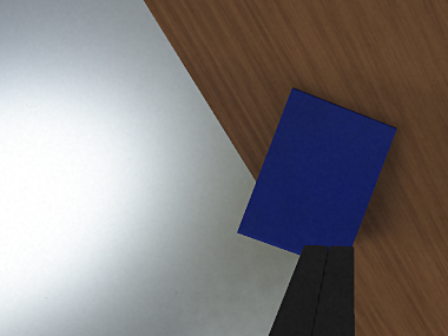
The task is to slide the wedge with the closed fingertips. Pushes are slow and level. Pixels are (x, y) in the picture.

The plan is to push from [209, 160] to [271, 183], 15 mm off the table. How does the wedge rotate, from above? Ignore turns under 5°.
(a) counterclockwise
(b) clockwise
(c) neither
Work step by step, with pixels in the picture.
In the picture, it goes mostly right.
The center of mass is at [312, 193]. Projected to the push's height, it's at [311, 197].
The push's line passes through the center of mass.
Pushing right, through the center of mass, slides it with almost no turn.
Answer: c
